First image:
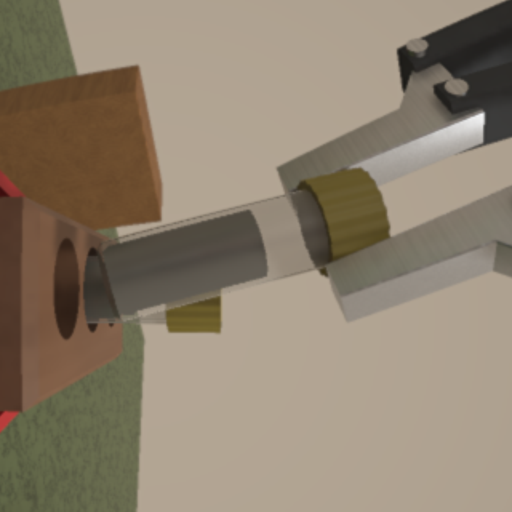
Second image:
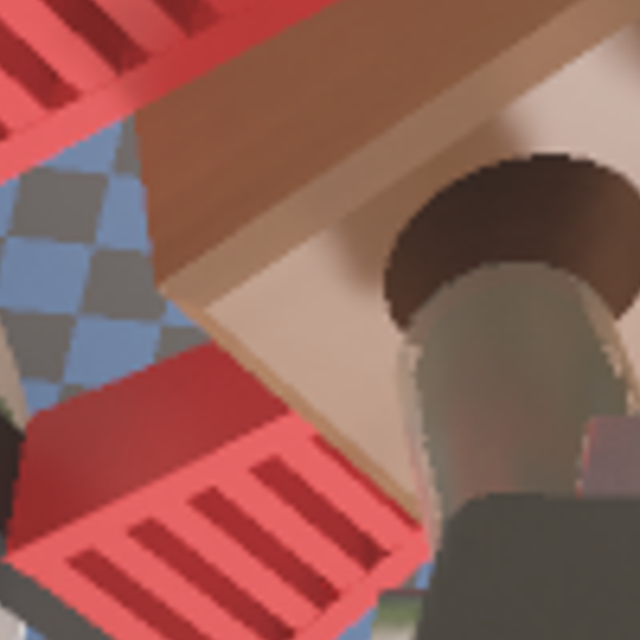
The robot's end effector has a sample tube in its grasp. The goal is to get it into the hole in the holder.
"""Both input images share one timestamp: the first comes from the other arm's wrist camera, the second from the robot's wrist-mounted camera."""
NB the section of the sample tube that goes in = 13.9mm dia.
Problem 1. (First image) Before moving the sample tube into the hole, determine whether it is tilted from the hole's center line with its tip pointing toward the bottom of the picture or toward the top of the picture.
down

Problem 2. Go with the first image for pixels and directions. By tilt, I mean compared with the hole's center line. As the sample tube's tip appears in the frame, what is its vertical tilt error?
Tip tilted down

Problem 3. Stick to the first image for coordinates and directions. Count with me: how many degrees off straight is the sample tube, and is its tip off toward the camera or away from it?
7 degrees, toward the camera.

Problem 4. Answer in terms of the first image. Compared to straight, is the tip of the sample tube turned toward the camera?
Yes

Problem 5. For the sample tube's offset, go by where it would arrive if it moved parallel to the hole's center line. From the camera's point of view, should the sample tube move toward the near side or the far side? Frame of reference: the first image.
Toward the far side.
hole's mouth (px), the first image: (67, 288)
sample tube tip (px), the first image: (106, 283)
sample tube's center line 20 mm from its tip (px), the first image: (221, 252)
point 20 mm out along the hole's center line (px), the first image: (182, 289)
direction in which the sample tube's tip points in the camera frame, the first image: [-0.97, 0.26, 0.03]
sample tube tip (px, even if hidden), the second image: (506, 360)
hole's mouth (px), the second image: (522, 265)
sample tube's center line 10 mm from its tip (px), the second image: (532, 443)
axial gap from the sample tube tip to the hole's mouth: 7.4 mm
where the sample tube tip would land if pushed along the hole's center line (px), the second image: (482, 277)
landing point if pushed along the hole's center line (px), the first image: (63, 282)
